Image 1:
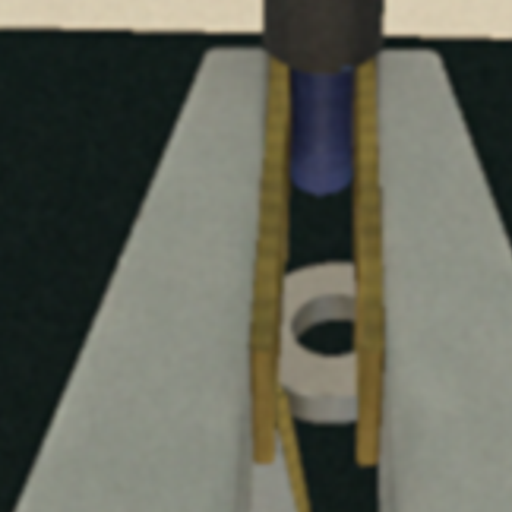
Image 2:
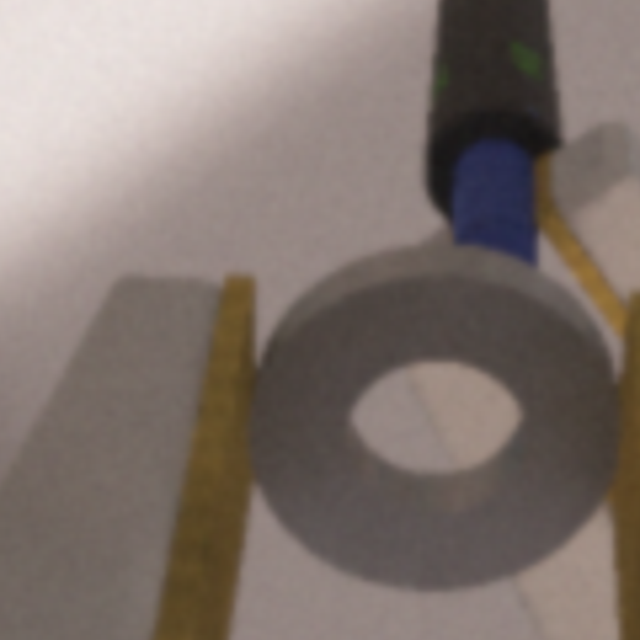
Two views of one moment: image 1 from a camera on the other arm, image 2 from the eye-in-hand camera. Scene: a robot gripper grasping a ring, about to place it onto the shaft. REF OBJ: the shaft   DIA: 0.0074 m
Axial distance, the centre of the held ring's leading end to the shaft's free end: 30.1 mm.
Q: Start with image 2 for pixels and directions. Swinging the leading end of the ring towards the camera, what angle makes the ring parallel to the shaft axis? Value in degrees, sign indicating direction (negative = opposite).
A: -7.0
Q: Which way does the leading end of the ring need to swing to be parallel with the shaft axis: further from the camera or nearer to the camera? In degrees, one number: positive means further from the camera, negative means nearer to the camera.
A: 7.0
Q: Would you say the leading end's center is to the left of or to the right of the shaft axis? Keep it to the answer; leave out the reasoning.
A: left
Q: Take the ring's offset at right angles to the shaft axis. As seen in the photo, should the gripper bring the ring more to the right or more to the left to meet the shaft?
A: It should bring it more to the right.
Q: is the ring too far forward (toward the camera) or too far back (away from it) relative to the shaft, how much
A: too far forward, 2.3 mm
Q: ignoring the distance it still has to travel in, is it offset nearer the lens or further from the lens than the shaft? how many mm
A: nearer the lens, 2.3 mm
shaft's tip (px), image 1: (321, 177)
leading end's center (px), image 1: (334, 324)
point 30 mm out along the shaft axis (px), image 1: (318, 350)
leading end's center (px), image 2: (436, 400)
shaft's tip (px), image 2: (495, 259)
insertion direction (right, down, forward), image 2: [-0.03, -0.24, 0.97]
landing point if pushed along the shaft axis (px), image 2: (445, 232)
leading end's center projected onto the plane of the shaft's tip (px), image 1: (338, 152)
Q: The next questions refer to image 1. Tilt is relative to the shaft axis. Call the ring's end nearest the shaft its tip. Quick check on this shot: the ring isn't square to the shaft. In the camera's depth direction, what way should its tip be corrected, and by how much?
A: Toward the camera, 6.5°
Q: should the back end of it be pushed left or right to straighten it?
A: left
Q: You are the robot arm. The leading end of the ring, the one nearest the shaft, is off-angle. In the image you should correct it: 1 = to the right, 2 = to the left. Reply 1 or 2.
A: 1
